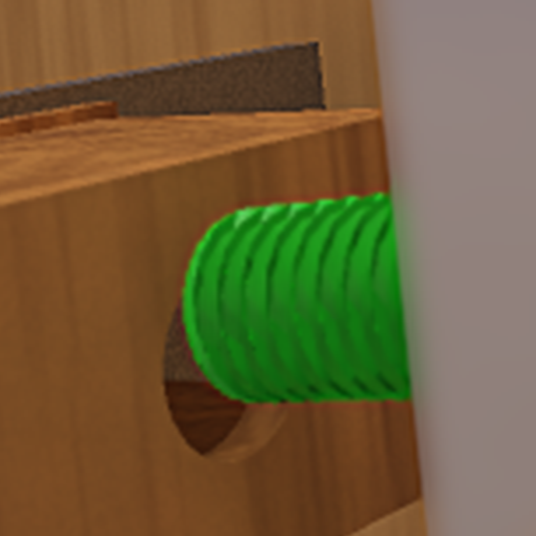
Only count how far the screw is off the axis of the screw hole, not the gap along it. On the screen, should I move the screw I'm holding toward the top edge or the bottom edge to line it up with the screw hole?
bottom

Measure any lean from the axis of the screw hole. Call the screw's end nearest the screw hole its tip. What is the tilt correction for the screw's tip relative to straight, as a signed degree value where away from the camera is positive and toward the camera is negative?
-4°

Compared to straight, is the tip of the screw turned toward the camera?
No

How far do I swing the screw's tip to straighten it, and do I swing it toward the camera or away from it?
4°, toward the camera

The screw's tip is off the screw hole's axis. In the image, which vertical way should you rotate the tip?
Up

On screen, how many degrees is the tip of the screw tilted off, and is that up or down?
4°, down

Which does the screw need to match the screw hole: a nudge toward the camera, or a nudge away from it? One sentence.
It needs a nudge away from the camera.

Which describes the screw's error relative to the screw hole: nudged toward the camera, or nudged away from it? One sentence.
It's nudged toward the camera.

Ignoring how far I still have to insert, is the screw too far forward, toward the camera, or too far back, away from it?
It's too far forward.
